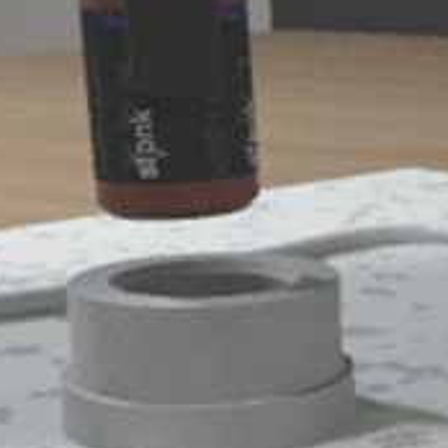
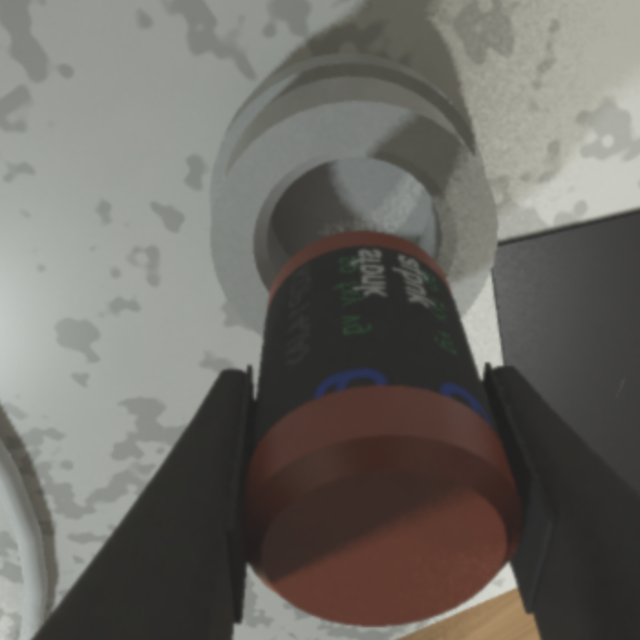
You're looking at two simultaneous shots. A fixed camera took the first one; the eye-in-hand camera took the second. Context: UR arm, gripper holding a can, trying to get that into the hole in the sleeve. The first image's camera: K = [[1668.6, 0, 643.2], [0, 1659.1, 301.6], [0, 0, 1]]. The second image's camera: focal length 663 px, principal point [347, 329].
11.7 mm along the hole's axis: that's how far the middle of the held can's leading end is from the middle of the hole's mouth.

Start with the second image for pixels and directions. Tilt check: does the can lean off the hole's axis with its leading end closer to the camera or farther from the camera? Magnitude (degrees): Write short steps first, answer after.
If it were straight, the can would be seen about 31° from end-on
It's seen about 32° from end-on
Its back end leans 32 - 31 = 1° farther from the camera, so its leading end points closer to the camera
Answer: 1° closer
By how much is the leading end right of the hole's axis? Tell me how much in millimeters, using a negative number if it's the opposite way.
-0.7
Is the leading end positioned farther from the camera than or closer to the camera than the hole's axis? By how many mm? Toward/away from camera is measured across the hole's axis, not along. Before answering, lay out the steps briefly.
The second image: leading end at [359, 307], hole at [355, 248]
The first image: leading end at [180, 210], hole at [206, 277]
Let g be the gap along the axis, d the offset away from the second image's camera, and s the offset to the right in the second image
s ≈ -0.7 mm
In the second image it looks 8.4 mm out along the axis: 0.43 g + 0.9 d + 0.01 s = 8.4
In the first image it looks 11.4 mm out along the axis: 0.98 g - 0.05 d - 0.2 s = 11.4
Solving: g = 11.7 mm, d = 3.8 mm
Answer: 3.8 mm farther
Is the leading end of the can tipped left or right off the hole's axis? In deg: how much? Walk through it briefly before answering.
Leading end at [359, 307]
30 mm back along its center line: [374, 458]
If it were straight, that would be at [379, 451]
The difference has a component of 5.9 px left
At about 9.44 px/mm, that's 5.9 / 9.44 = 0.6 mm
Its back end leans asin(0.6 / 30) = 1° that way, so its leading end points right
Answer: 1° right
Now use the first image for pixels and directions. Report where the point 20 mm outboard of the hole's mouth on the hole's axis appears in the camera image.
[201, 160]
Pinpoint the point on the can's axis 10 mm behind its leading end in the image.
[175, 150]
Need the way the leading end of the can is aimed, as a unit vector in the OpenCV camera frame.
[0.02, 0.98, 0.22]
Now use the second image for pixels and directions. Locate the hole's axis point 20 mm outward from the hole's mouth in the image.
[365, 314]
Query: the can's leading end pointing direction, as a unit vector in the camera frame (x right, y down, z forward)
[-0.04, -0.56, 0.83]
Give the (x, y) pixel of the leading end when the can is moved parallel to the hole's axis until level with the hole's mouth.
[354, 270]
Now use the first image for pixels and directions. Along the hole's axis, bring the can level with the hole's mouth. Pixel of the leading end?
[183, 278]
